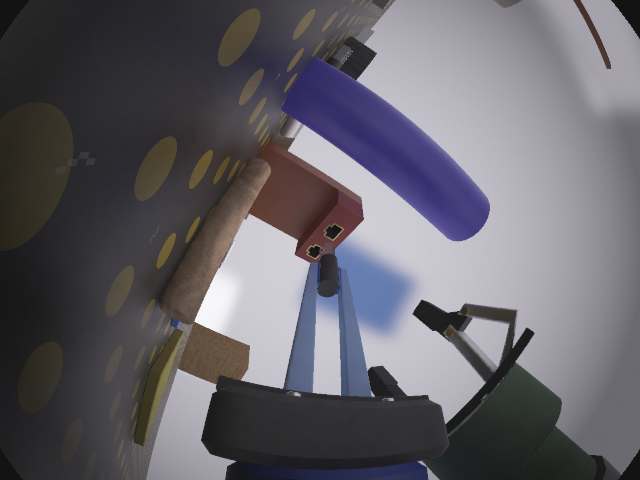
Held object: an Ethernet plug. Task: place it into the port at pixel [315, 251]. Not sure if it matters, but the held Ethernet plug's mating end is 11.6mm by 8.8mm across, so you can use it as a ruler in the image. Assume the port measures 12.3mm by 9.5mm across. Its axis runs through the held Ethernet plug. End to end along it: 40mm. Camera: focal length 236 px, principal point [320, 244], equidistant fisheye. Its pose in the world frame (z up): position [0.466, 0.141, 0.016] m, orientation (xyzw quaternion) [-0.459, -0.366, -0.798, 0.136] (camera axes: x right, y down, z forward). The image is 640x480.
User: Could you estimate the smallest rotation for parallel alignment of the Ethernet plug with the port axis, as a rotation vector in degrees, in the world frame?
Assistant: [-1, 0, 7]
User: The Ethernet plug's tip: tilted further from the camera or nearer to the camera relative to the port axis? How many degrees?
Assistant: 6° further
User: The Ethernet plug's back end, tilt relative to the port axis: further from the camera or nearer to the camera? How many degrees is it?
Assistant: 6° nearer
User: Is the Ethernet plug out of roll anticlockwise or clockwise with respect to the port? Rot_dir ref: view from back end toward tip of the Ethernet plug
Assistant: Anticlockwise
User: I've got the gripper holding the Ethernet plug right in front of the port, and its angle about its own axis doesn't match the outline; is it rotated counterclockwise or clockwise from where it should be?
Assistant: It's rotated 19° counterclockwise from where it should be.
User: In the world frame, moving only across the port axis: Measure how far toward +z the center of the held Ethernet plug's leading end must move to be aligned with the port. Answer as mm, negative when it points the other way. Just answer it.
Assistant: -1
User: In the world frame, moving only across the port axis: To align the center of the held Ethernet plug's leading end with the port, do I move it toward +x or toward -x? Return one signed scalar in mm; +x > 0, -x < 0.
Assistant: +16
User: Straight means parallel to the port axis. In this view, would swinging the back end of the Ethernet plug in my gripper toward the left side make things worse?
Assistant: No
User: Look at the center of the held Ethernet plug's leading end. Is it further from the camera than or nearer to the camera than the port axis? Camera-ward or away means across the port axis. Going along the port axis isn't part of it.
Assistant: Nearer
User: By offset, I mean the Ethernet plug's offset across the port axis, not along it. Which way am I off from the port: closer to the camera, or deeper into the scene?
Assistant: Closer to the camera.
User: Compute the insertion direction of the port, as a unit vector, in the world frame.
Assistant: [0.08, 1.00, 0.00]
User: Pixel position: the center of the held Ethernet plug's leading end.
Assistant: [327, 249]
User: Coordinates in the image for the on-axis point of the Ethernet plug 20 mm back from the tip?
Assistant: [327, 267]
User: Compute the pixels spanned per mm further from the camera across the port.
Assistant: 0.9
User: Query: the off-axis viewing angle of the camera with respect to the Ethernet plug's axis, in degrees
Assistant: 36
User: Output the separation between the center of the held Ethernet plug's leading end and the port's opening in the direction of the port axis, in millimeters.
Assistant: 10
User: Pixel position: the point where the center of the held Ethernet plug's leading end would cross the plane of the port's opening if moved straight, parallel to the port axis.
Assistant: [328, 240]
